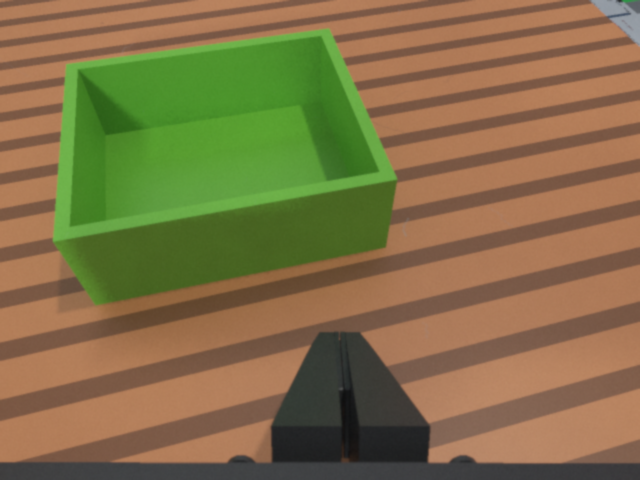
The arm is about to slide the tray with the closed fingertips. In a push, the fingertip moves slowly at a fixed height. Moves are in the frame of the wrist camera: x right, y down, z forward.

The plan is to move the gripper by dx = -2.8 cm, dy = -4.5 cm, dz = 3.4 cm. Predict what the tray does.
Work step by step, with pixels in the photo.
The push goes from (339, 361) to (249, 197).
In the photo, it goes mostly up.
The center of mass is at (224, 163). Projected to the push's height, it's at (224, 158).
The push's line passes through the center of mass.
Pushing up, through the center of mass, slides it with almost no turn.
Answer: It slides along with almost no turn.
